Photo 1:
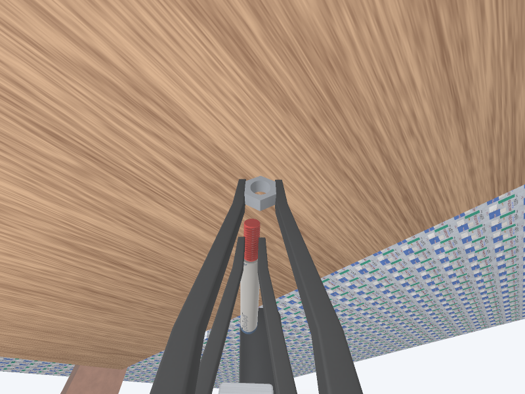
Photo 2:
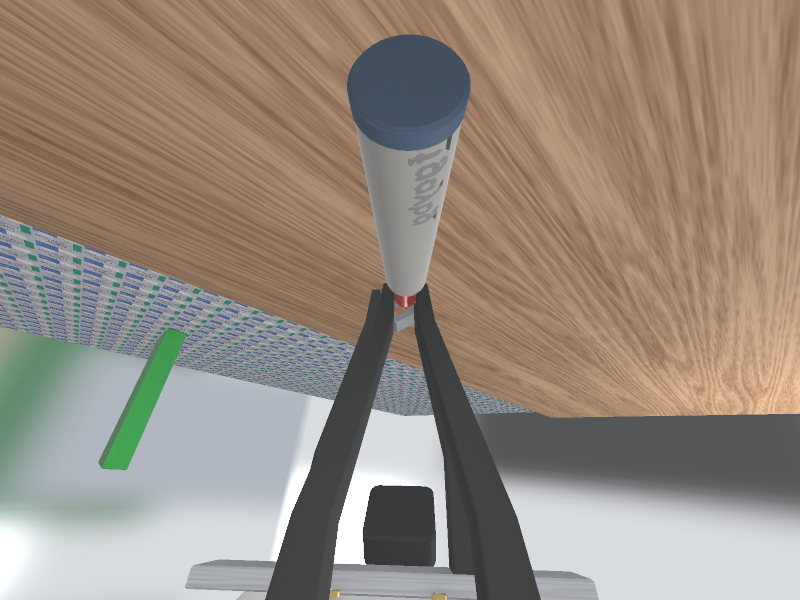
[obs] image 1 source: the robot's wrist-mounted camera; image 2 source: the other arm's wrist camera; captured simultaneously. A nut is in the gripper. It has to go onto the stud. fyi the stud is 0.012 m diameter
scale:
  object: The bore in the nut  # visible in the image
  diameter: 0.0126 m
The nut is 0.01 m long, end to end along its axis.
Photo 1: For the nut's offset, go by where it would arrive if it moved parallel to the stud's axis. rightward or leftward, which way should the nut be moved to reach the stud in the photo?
leftward
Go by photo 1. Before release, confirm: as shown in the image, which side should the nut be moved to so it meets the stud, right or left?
Left
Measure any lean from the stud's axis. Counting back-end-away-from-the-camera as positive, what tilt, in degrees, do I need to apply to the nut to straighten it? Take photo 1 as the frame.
22 degrees
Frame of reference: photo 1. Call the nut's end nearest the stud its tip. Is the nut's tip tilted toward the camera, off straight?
No.
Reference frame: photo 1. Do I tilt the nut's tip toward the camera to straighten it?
Yes.
